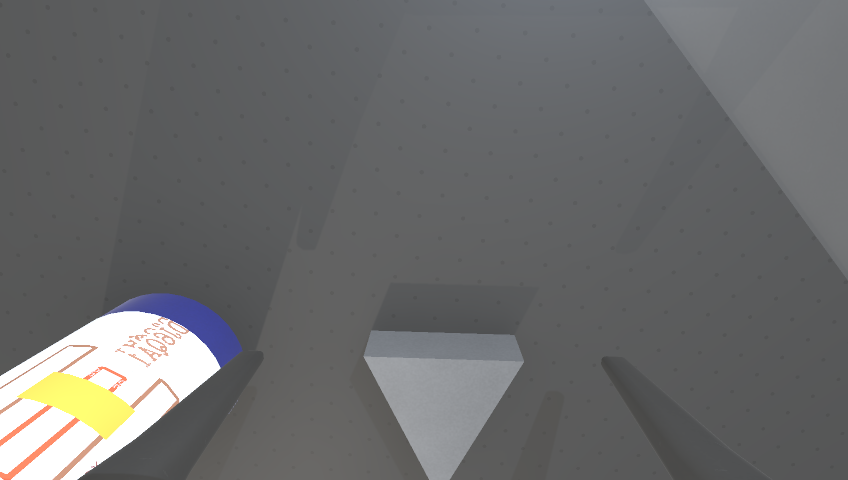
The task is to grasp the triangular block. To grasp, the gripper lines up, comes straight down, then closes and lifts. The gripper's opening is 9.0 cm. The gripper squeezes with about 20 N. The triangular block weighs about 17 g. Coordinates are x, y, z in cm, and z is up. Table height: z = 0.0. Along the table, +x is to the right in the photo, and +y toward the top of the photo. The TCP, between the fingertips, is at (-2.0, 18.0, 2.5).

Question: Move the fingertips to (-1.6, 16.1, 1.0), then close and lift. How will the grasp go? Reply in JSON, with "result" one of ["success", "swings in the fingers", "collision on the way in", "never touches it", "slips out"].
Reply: {"result": "success"}

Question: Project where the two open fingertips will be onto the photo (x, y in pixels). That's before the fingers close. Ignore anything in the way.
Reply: (295, 386) and (589, 391)

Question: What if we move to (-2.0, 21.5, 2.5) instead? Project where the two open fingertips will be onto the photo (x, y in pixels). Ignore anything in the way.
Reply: (251, 228) and (614, 232)

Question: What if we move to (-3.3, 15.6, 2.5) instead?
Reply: (222, 432) and (544, 438)

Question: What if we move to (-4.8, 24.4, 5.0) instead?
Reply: (35, 103) and (521, 106)

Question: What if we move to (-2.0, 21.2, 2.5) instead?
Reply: (253, 241) and (613, 245)
